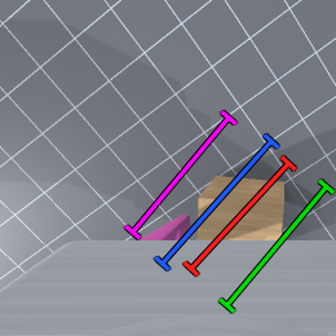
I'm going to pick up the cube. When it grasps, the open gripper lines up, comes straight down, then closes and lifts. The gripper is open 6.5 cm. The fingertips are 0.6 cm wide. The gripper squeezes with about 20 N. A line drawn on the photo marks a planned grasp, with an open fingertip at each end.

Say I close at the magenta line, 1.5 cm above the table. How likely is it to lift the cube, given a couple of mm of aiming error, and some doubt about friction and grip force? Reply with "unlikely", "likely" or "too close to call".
unlikely
